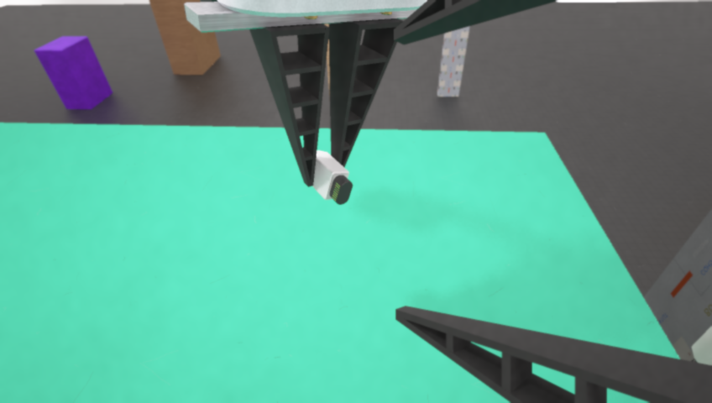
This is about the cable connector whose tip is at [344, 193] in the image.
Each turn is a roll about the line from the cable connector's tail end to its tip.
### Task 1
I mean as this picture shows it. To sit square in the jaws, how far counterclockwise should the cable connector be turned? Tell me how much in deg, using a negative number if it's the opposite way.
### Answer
+14
